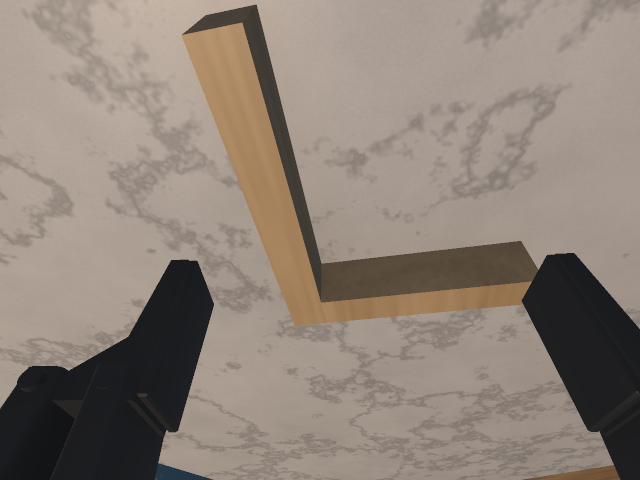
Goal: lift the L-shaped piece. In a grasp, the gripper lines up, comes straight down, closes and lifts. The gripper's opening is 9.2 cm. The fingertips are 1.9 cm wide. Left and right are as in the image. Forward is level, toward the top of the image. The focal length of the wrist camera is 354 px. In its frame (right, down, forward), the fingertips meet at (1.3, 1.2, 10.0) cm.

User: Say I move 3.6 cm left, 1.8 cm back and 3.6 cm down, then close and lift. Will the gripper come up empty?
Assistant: No.

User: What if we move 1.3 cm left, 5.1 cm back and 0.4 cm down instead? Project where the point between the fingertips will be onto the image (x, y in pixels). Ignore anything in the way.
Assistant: (320, 359)

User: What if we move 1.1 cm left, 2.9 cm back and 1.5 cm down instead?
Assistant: (327, 302)
